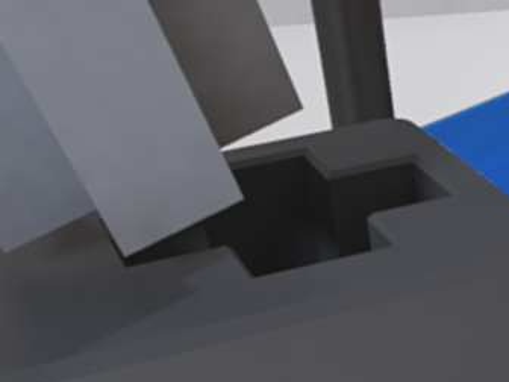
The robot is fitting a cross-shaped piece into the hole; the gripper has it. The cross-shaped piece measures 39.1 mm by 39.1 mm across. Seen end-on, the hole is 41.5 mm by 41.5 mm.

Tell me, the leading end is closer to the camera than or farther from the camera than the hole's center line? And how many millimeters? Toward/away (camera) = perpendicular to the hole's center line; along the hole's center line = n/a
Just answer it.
closer, 0.4 mm

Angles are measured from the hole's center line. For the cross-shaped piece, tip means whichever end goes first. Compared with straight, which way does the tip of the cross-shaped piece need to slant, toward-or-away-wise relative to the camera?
Toward the camera

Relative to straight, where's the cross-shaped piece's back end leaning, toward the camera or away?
It's leaning toward the camera.

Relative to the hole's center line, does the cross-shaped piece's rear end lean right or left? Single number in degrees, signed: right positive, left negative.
-13

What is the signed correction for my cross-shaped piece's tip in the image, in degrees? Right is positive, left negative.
-13°

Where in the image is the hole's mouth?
[281, 206]

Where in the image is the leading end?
[141, 152]

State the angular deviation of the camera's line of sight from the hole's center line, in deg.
71 degrees

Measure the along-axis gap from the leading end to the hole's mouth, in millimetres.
9.7 mm

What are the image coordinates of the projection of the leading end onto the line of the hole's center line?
[268, 132]

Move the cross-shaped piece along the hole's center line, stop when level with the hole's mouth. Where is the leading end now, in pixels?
[158, 226]
